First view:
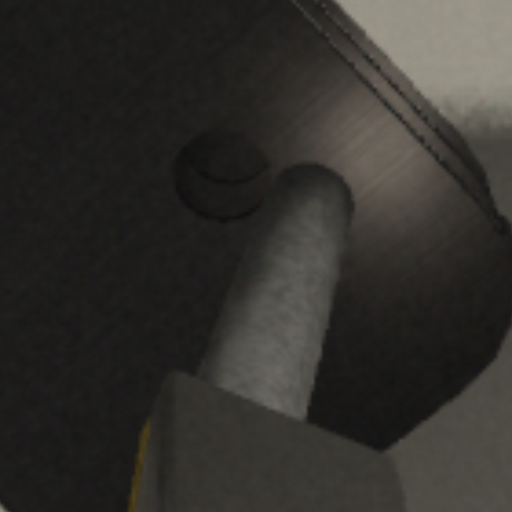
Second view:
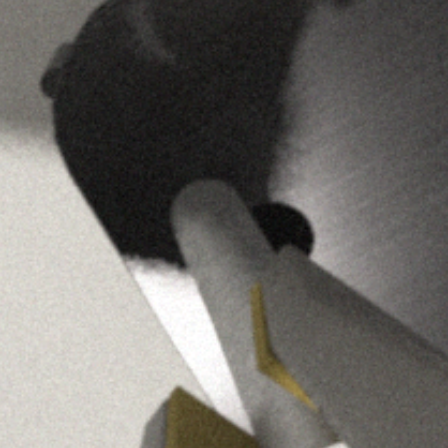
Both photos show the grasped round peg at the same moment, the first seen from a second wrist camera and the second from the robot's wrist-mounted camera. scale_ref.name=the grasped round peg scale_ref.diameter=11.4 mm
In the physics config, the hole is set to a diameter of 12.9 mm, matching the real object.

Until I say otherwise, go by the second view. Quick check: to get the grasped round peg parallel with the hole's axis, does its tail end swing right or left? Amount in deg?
Left, 7°

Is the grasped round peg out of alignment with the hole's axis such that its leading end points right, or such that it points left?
Left
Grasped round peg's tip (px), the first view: (310, 203)
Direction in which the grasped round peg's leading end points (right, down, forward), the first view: [0.20, -0.29, 0.93]
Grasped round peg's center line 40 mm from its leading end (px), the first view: (261, 360)
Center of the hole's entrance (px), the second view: (274, 240)
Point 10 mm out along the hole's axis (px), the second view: (279, 263)
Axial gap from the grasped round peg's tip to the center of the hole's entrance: 2.3 mm
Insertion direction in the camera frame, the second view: [-0.02, -0.22, 0.97]
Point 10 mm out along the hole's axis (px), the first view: (216, 204)
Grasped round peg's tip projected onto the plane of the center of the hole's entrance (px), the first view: (310, 197)
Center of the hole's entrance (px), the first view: (222, 176)
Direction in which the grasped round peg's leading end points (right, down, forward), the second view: [-0.15, -0.20, 0.97]

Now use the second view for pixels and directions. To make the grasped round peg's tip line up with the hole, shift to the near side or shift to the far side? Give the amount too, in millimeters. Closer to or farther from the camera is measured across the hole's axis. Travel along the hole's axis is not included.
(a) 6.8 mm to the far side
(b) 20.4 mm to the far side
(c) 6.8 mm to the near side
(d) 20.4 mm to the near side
a

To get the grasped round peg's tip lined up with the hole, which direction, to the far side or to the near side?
Far side
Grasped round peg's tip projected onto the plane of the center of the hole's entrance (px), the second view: (207, 210)
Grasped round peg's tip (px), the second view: (207, 214)

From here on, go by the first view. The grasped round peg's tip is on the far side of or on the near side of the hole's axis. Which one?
Far side

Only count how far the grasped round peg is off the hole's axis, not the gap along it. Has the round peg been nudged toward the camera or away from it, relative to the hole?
Away from it
